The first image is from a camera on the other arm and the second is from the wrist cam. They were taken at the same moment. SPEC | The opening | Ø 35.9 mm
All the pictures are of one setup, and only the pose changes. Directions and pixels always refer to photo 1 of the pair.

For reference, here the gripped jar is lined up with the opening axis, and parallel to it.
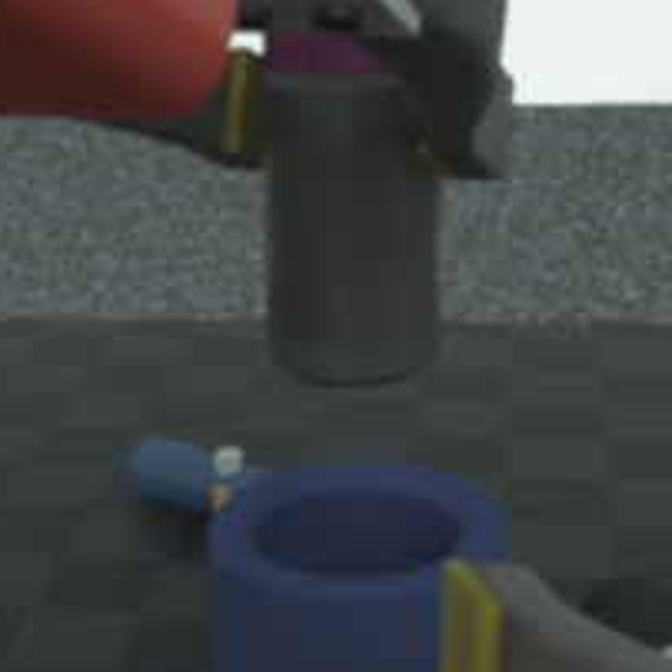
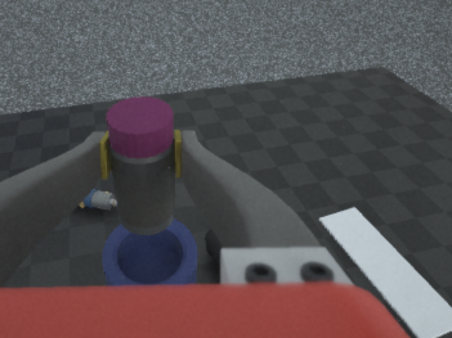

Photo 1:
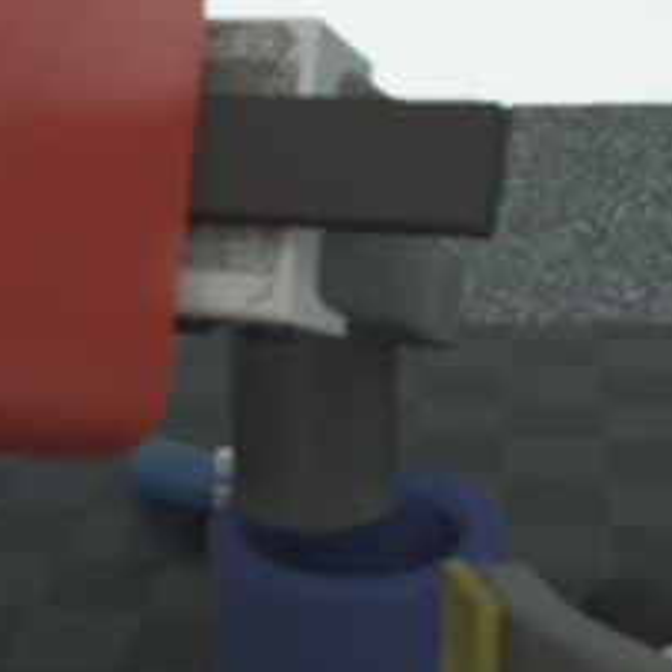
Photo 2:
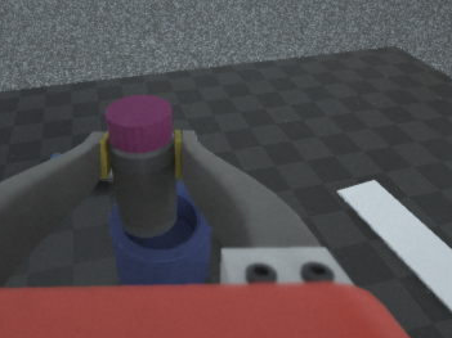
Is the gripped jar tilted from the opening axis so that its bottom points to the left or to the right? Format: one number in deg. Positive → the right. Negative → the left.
0
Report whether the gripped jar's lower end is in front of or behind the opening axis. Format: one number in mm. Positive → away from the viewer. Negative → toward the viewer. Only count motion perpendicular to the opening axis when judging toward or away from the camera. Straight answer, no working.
-1.9
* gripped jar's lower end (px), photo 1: (315, 510)
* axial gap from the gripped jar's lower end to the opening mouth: 3.4 mm

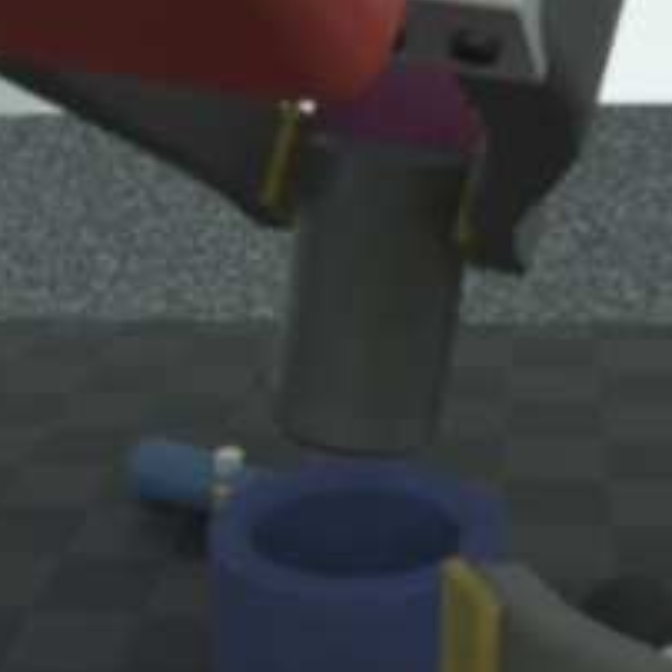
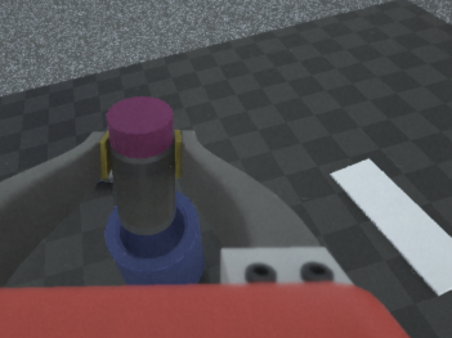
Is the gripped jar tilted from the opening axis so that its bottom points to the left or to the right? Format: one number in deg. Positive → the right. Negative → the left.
-9
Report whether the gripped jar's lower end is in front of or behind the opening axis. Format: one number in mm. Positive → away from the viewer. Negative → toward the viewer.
-6.1
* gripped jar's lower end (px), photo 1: (350, 433)
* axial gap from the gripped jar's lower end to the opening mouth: 19.4 mm

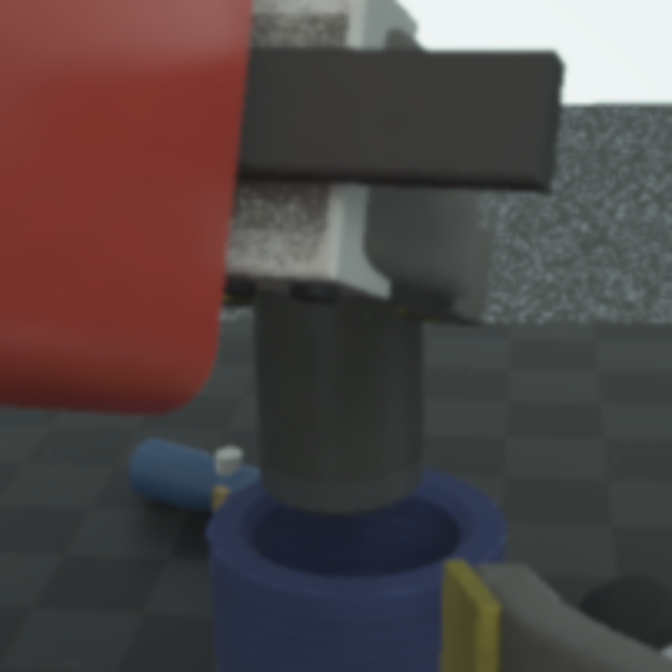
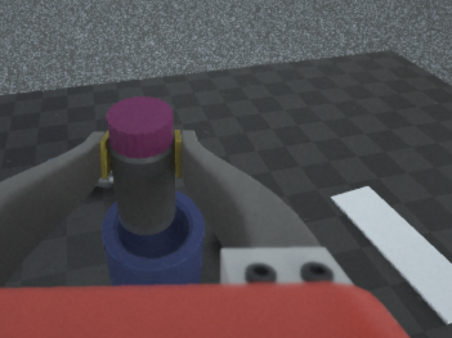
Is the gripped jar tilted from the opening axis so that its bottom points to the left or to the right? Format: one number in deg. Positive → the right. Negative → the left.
0
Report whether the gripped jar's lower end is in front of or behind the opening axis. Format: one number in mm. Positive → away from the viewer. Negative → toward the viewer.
1.6
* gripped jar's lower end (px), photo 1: (341, 486)
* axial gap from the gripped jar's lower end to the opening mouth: 6.1 mm

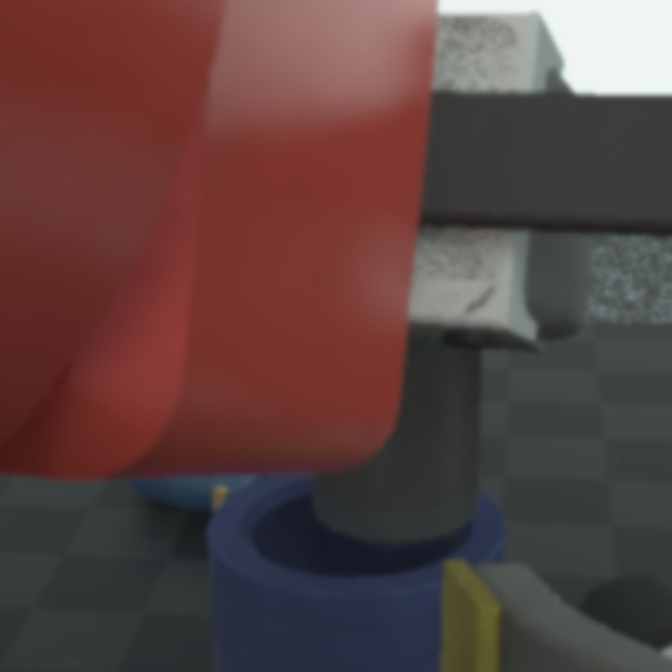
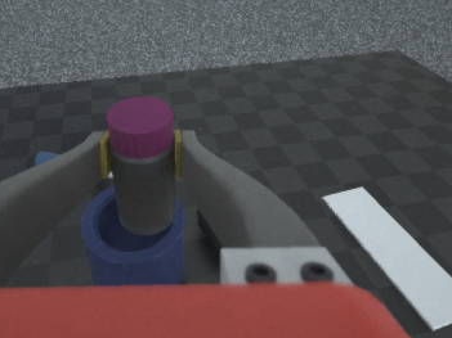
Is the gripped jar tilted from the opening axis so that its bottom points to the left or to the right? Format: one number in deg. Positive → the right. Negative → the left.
0
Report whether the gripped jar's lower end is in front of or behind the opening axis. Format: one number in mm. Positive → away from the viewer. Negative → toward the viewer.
-2.5
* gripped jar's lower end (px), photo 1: (395, 514)
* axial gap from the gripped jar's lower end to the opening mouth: 2.7 mm

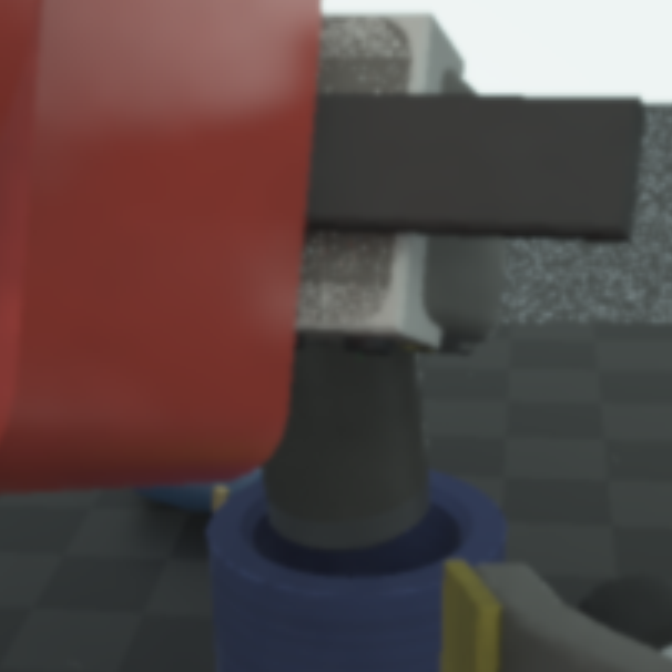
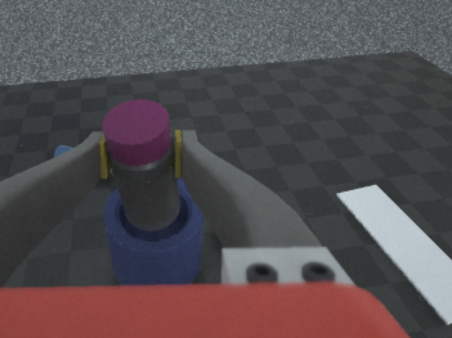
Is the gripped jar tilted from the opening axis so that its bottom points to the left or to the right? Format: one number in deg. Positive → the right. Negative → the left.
6
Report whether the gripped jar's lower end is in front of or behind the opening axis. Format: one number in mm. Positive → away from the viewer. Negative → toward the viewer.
-2.3
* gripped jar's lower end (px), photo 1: (350, 513)
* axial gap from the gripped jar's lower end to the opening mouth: 2.9 mm
